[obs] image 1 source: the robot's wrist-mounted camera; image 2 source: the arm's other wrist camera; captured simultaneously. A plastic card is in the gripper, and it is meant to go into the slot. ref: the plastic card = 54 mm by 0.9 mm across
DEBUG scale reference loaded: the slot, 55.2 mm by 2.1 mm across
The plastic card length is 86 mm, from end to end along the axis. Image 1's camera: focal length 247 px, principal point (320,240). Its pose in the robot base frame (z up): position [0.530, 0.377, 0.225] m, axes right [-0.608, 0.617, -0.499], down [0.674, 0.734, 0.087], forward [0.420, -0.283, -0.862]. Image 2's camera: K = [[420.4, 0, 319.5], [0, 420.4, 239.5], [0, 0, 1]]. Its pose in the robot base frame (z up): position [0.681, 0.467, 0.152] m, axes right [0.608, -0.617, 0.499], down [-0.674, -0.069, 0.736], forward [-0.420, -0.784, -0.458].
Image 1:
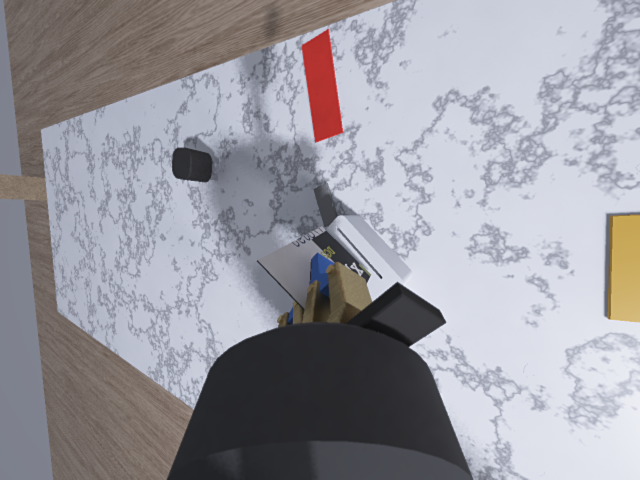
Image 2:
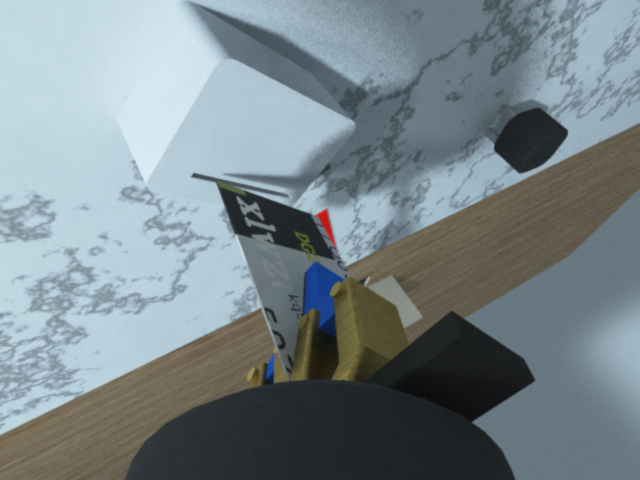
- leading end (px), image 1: (346,250)
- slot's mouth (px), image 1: (358,251)
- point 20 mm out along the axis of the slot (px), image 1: (348,255)
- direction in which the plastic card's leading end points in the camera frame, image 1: [0.37, -0.24, 0.90]
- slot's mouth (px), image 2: (247,187)
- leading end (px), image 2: (271,200)
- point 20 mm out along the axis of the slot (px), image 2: (268,220)
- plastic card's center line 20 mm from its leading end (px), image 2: (287,233)
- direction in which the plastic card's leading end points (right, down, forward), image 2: [-0.37, -0.70, 0.61]
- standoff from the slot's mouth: 10.1 mm
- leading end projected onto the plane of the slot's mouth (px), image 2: (261,184)
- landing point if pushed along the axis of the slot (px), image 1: (351,248)

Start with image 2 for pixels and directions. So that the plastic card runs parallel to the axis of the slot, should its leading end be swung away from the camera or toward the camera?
toward

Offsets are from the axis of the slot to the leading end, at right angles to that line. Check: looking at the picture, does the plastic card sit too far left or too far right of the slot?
Too far right

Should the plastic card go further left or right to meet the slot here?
left

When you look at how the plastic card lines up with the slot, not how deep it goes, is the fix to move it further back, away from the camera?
No

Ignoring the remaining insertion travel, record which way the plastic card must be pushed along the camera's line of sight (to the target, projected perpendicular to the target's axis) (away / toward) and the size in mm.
Toward, 3.3 mm

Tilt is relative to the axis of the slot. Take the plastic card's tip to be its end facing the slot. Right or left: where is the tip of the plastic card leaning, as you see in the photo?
right

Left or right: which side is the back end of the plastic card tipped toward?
Left

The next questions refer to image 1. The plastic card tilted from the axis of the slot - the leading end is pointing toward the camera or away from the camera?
away

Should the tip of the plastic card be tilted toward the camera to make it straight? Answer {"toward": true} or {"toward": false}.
{"toward": true}
